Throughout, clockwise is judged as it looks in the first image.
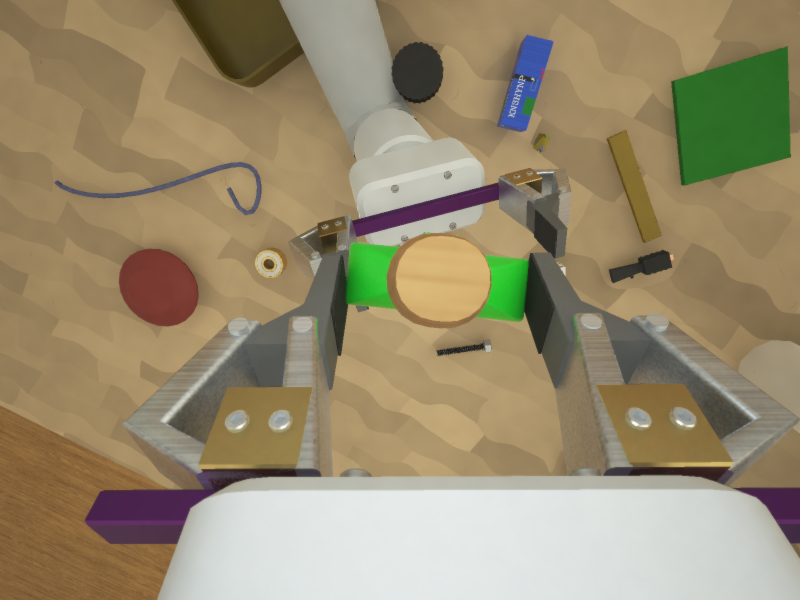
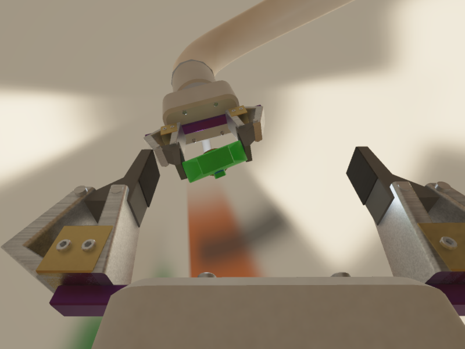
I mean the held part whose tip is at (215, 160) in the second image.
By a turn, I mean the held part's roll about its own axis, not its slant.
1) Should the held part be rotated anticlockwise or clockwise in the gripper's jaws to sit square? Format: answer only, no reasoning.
anticlockwise
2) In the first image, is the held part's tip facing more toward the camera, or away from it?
away
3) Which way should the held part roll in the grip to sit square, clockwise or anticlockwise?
anticlockwise
